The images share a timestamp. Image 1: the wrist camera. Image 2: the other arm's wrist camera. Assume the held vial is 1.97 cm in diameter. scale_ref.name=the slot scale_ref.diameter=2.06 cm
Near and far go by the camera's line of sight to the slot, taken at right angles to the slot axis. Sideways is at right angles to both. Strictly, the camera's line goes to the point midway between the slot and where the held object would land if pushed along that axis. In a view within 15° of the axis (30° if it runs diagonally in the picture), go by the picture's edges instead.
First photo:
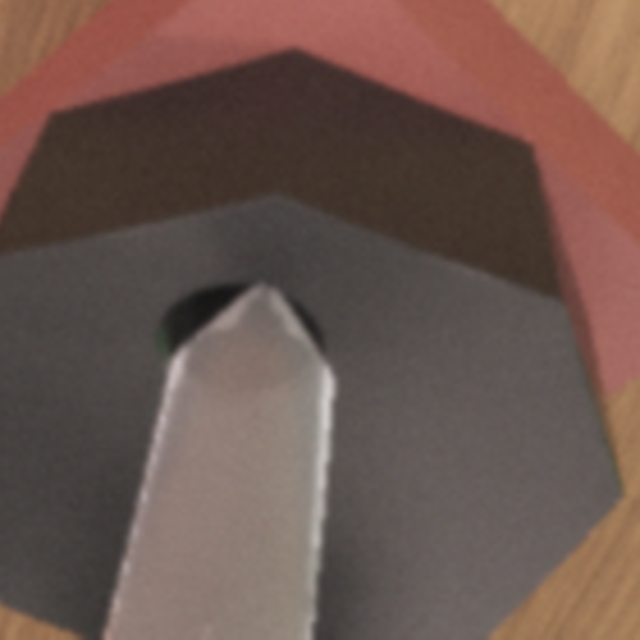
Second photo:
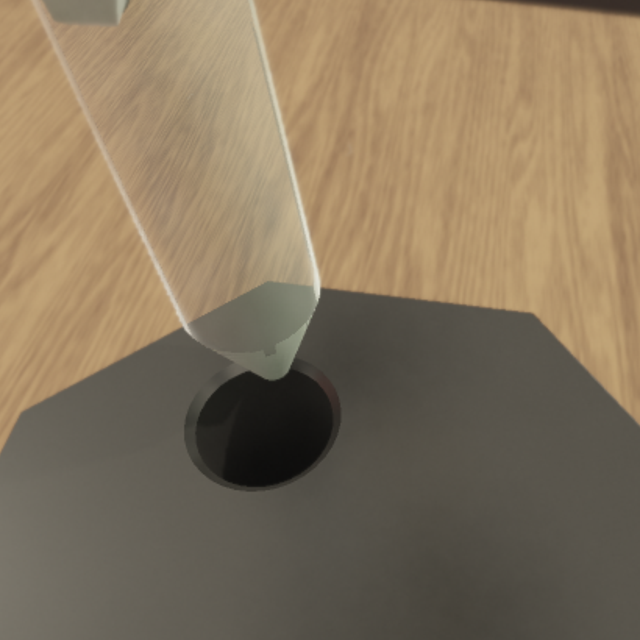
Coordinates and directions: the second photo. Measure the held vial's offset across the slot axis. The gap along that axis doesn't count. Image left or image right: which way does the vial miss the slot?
Image right
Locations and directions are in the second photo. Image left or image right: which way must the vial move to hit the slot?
Image left
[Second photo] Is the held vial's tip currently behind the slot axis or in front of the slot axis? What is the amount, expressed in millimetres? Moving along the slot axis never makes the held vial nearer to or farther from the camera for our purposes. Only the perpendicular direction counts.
8 mm behind
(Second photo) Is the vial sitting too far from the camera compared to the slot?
Yes
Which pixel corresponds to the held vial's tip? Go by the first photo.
(263, 300)
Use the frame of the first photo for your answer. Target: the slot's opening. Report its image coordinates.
(239, 346)
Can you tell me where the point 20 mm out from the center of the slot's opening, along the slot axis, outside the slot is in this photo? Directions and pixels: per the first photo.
(223, 441)
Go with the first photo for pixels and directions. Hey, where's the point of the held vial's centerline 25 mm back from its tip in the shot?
(244, 421)
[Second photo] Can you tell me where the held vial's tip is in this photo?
(273, 366)
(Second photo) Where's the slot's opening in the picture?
(262, 419)
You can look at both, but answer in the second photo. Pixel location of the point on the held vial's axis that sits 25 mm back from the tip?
(236, 258)
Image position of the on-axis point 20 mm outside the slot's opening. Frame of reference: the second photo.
(230, 340)
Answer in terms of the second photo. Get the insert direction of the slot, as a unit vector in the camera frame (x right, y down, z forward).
[0.09, 0.55, 0.83]
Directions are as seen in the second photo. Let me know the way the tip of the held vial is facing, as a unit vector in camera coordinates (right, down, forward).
[0.09, 0.55, 0.83]
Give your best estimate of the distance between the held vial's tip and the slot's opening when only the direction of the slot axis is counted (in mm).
0
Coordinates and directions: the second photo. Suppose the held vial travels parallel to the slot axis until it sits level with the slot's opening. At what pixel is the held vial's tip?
(274, 367)
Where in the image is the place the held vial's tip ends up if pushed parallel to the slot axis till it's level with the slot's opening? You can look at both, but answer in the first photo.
(263, 299)
